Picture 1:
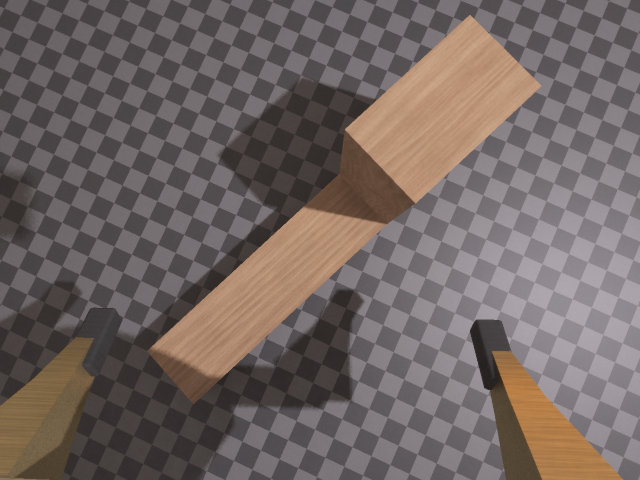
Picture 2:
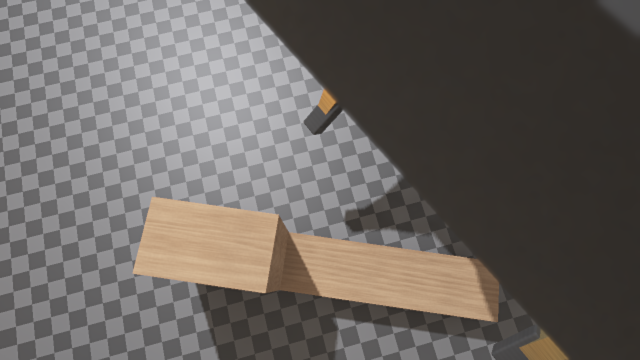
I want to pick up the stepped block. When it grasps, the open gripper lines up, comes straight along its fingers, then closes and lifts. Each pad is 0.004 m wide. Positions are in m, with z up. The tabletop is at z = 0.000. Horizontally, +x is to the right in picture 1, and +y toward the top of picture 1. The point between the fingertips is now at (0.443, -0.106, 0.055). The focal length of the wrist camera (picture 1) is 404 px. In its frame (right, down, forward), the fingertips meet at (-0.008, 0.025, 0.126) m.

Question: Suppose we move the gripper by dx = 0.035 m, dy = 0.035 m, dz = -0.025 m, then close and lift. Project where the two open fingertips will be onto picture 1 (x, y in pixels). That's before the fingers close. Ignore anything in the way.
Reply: (247, 214) and (538, 222)

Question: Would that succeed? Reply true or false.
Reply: false
